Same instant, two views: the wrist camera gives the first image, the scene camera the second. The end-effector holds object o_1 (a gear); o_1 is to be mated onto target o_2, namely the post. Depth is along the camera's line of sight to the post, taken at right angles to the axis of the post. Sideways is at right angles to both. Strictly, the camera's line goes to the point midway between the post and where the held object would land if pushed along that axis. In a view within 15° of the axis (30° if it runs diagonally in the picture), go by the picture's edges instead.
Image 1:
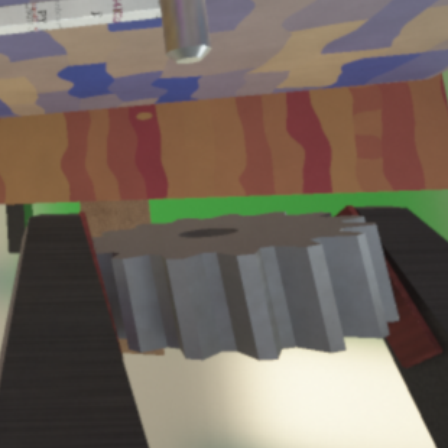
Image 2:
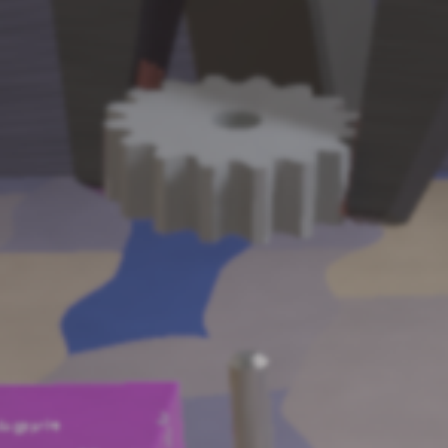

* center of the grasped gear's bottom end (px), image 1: (207, 232)
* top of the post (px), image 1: (189, 60)
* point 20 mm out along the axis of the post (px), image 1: (205, 191)
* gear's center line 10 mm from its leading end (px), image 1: (222, 302)
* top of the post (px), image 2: (247, 353)
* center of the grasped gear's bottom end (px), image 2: (234, 193)
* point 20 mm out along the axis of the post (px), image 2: (239, 229)
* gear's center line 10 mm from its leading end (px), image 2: (235, 130)
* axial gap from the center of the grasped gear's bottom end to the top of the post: 26.0 mm
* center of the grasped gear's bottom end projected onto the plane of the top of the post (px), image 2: (244, 355)
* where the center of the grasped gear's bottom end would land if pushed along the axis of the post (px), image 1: (186, 61)

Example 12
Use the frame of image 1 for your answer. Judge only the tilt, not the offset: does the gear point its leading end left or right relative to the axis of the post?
left

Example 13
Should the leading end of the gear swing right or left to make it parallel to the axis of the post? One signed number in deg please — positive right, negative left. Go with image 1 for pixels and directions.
+4

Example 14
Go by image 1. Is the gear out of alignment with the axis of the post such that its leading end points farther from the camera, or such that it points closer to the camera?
closer

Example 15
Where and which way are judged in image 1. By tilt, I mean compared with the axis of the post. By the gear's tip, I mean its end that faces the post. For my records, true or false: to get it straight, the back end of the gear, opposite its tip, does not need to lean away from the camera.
True

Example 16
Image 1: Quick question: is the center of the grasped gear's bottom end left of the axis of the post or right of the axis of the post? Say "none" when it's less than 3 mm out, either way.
none
